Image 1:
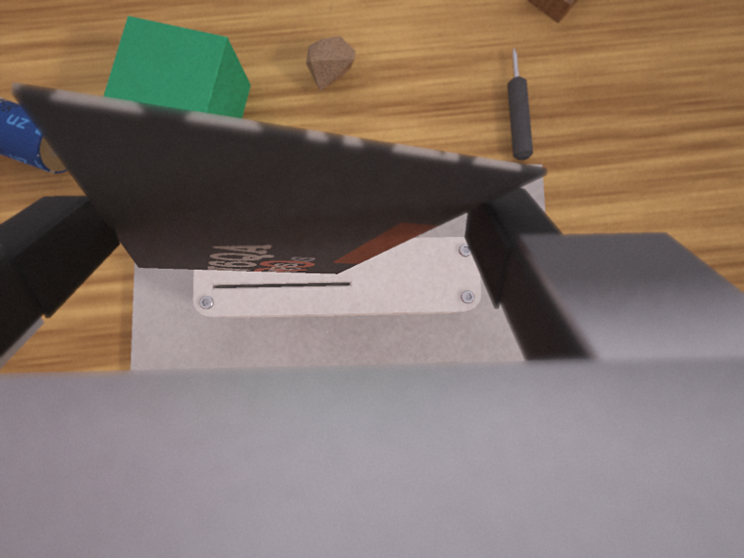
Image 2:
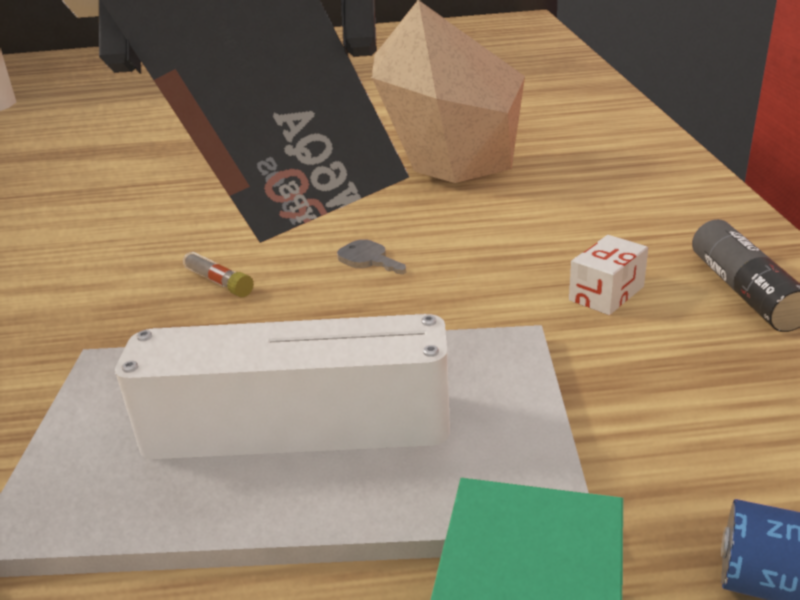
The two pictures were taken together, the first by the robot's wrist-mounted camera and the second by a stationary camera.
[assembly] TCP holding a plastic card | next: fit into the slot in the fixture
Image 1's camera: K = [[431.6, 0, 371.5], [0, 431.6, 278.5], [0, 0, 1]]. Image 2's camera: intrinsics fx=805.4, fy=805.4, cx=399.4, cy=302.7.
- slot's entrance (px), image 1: [281, 285]
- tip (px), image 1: [246, 269]
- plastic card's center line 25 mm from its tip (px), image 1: [258, 253]
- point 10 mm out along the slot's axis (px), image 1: [275, 282]
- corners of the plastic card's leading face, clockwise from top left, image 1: [144, 264], [332, 271], [333, 274], [144, 268]
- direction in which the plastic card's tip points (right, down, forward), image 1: [-0.38, 0.14, 0.92]
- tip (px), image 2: [333, 210]
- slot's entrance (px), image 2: [347, 336]
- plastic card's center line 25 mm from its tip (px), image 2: [294, 144]
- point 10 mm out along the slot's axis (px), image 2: [344, 312]
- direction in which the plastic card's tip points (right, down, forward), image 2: [0.43, 0.75, 0.50]
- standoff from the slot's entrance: 49 mm
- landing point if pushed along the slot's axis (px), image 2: [347, 336]
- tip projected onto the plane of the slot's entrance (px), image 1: [280, 285]

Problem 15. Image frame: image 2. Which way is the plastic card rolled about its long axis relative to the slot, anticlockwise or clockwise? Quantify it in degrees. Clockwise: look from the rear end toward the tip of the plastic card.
0°

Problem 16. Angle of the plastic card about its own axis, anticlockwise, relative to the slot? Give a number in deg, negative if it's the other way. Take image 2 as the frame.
0

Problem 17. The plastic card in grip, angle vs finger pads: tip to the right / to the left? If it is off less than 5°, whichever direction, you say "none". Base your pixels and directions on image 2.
right

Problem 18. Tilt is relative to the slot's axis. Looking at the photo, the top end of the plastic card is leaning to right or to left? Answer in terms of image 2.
left

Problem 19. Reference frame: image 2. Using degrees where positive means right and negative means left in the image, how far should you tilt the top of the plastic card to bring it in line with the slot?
22°
